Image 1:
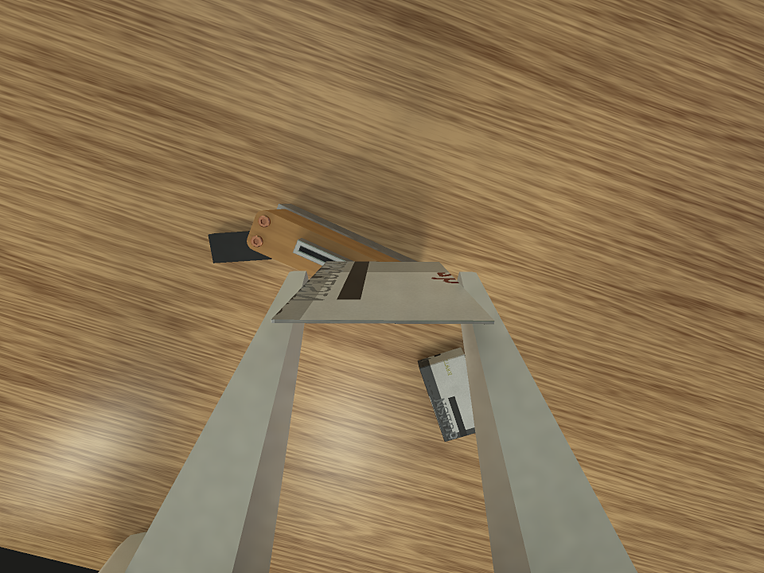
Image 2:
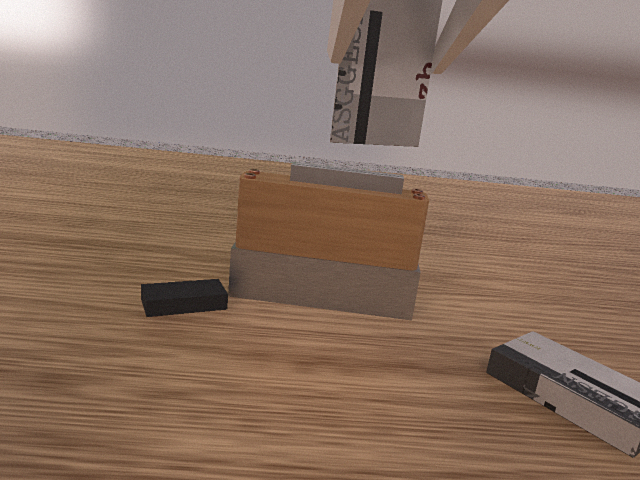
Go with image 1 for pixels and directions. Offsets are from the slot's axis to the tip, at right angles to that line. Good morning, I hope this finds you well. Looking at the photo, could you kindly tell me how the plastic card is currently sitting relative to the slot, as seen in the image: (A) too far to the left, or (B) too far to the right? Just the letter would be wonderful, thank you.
B
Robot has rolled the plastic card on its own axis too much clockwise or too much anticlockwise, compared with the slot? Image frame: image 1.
anticlockwise
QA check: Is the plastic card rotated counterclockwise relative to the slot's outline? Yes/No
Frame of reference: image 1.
Yes
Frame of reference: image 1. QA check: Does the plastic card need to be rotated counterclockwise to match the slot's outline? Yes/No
No
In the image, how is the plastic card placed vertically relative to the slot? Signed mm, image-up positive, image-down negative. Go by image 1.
+6.4 mm
